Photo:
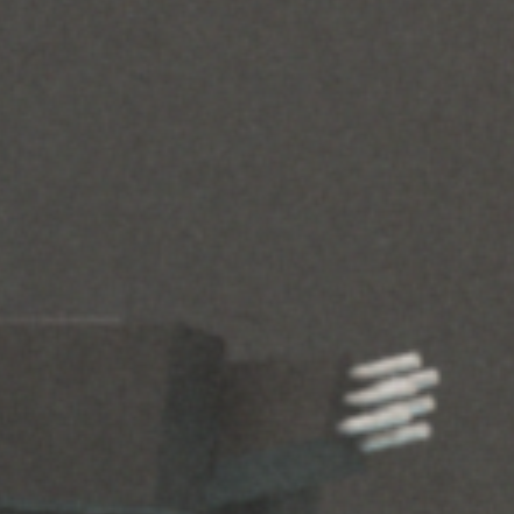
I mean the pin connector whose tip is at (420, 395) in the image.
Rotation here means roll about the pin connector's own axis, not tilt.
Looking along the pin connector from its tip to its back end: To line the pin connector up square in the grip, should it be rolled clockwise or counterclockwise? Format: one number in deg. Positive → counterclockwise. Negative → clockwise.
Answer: 21
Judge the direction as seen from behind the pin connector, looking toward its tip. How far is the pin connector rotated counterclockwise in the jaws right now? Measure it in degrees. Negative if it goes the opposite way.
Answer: 21
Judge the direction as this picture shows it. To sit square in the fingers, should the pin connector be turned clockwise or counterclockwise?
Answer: Counterclockwise
